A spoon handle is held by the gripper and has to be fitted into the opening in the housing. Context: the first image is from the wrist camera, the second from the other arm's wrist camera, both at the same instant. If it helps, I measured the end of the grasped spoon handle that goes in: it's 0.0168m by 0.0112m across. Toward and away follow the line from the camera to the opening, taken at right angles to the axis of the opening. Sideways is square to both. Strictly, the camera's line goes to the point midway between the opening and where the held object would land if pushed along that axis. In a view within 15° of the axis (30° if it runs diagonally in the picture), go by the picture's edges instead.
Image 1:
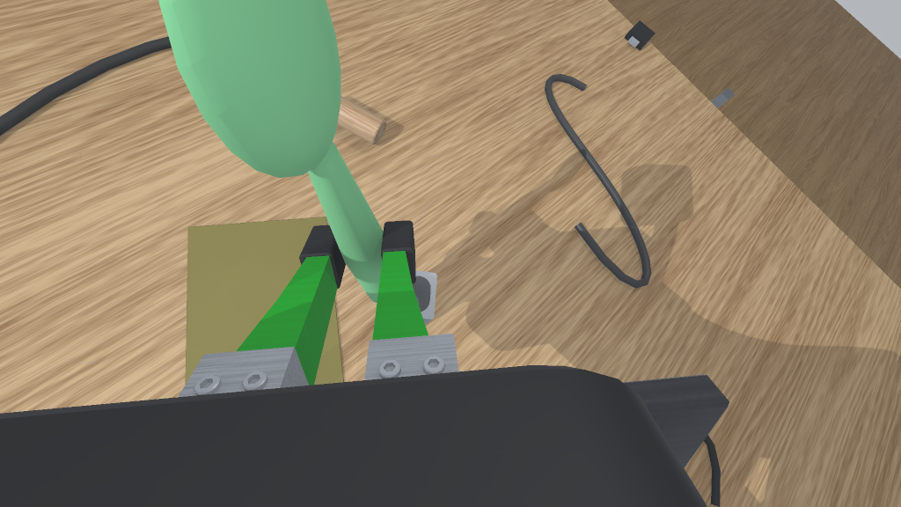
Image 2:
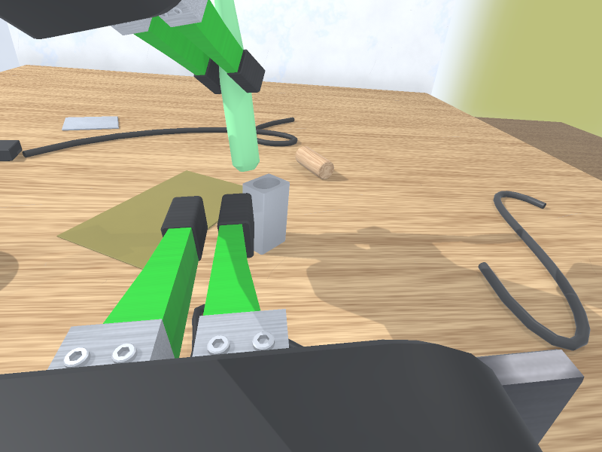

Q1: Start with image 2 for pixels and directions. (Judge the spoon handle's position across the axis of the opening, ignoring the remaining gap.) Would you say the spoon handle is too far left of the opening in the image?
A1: Yes
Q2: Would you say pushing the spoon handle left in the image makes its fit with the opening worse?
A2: Yes
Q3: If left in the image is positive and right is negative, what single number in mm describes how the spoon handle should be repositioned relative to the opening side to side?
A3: -11.8 mm
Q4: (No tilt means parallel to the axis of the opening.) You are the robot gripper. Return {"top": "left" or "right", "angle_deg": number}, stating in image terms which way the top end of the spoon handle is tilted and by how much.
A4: {"top": "left", "angle_deg": 8}
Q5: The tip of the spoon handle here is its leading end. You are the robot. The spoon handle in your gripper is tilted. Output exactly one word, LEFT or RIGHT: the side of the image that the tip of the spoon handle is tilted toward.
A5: RIGHT
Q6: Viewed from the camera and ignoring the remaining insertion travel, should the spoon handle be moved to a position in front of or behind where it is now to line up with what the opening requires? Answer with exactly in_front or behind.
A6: in_front
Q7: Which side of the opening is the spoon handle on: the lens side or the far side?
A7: the far side
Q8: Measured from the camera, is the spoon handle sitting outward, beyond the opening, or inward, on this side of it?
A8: Outward
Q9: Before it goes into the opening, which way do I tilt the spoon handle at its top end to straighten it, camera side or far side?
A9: Camera side
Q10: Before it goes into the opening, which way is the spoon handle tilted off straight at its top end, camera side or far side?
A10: Far side
